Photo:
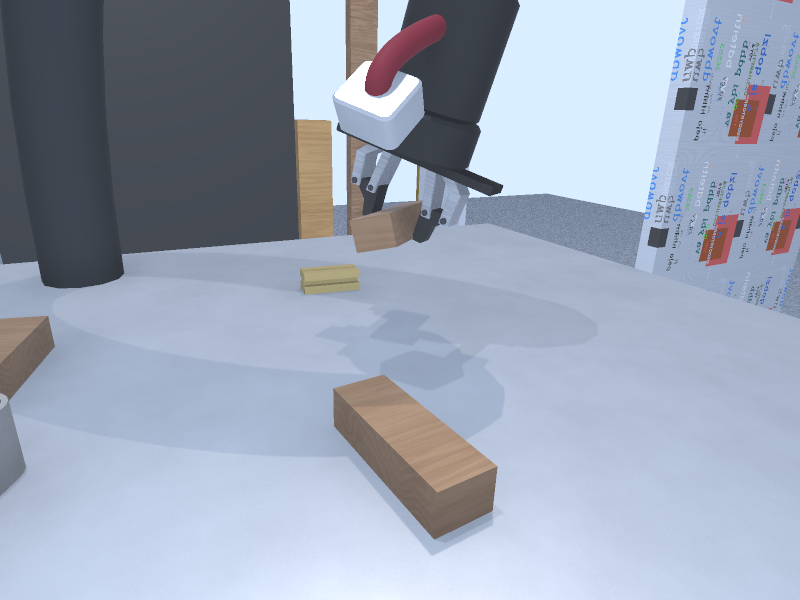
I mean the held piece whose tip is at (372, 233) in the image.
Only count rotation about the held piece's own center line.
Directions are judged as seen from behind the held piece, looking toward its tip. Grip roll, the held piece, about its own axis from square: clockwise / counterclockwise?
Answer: clockwise
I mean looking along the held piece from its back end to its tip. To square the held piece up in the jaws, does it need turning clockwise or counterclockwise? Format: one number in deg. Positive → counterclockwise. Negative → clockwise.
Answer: 32
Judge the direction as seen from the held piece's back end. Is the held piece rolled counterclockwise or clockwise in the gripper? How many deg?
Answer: 32° clockwise
